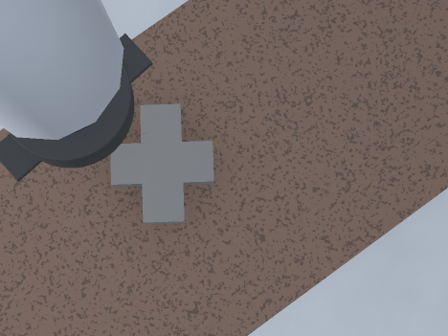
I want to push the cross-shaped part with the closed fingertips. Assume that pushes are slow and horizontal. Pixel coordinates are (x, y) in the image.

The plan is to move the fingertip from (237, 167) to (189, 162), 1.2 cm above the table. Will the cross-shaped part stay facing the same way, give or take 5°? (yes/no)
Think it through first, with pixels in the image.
In the image, it goes mostly left.
The center of mass is at (162, 164).
The push's line passes through the center of mass.
Pushing left, through the center of mass, slides it with almost no turn.
Answer: yes
